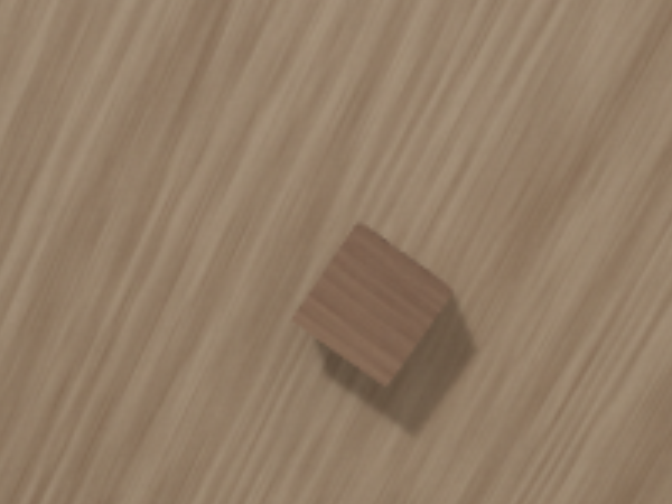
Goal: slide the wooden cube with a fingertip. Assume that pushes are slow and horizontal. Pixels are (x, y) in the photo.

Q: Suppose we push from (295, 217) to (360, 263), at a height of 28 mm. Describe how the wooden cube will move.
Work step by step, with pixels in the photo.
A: In the photo, it goes mostly right.
The center of mass is at (375, 303).
The push's line passes above the center of mass.
Pushing right, above the center of mass, turns it clockwise.
Answer: It slides, and turns clockwise by about 25° (seen from above).
